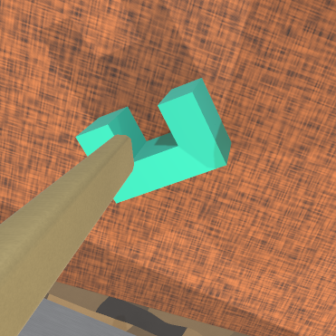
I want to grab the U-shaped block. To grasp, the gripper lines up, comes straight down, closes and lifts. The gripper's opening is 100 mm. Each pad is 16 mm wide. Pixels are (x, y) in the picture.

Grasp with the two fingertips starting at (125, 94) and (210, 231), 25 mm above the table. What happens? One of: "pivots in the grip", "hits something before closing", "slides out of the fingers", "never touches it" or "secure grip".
secure grip
